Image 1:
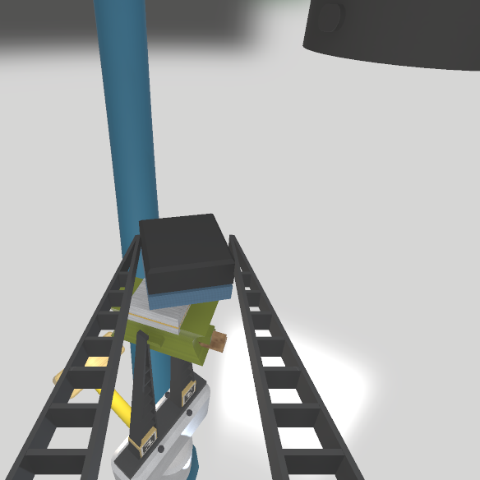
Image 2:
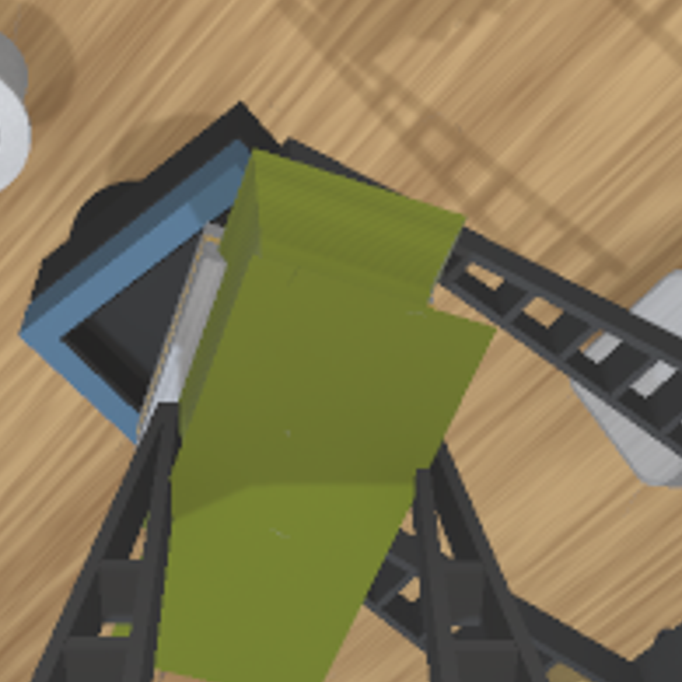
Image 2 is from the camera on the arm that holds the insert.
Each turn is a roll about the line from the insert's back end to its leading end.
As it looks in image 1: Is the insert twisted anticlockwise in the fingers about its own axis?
Yes
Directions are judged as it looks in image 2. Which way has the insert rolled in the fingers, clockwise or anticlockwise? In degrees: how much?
Clockwise, 19°
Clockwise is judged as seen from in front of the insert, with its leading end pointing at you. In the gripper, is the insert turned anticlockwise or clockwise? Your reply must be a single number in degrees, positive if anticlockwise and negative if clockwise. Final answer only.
19
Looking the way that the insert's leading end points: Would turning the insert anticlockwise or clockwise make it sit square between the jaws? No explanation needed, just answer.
Anticlockwise
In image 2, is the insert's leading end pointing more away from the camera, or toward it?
Away
